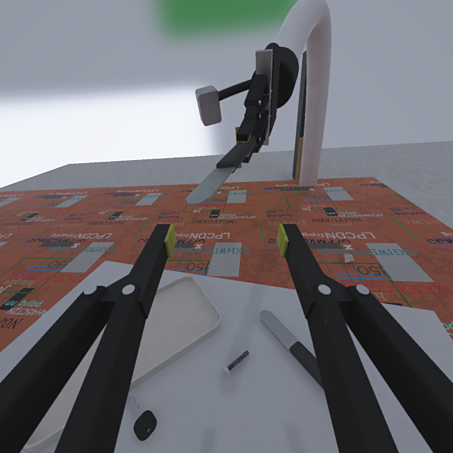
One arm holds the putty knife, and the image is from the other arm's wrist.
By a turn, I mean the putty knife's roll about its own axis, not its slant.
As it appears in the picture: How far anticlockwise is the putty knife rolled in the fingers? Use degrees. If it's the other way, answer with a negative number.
11.6
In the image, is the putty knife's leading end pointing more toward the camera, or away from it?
Toward
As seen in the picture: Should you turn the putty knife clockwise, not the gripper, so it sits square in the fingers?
Yes
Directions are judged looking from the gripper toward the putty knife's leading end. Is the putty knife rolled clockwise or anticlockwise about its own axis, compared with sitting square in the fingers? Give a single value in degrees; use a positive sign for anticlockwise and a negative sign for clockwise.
-11.6
